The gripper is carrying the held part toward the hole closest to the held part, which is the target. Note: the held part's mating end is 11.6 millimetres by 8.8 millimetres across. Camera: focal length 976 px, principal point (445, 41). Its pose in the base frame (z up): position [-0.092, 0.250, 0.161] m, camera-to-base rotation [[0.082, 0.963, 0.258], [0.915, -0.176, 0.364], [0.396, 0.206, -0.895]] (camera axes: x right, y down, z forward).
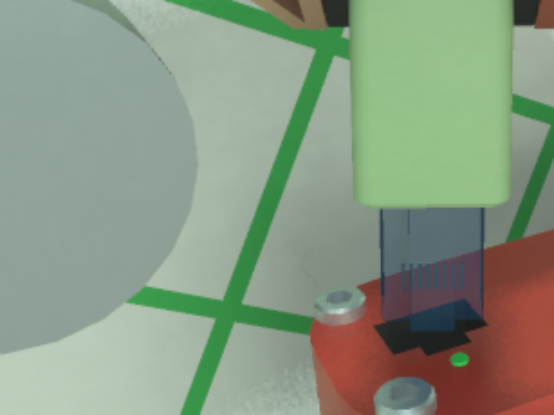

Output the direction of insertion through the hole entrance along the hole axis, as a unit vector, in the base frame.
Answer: [1.00, 0.00, 0.00]
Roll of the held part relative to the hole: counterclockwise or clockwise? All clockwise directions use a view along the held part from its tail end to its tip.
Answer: Clockwise
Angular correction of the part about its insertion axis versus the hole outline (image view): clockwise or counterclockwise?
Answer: counterclockwise
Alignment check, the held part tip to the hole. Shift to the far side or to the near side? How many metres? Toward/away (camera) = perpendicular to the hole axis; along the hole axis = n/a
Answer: 0.0033 m to the far side
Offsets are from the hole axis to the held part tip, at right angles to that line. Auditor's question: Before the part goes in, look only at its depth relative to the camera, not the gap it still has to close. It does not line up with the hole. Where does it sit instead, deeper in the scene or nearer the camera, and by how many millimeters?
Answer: Nearer the camera, 3.3 mm
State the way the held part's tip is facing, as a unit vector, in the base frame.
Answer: [1.00, -0.08, -0.02]
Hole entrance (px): (430, 325)
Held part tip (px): (432, 307)
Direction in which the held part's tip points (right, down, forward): [0.00, 0.97, 0.25]
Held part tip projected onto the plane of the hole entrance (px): (435, 339)
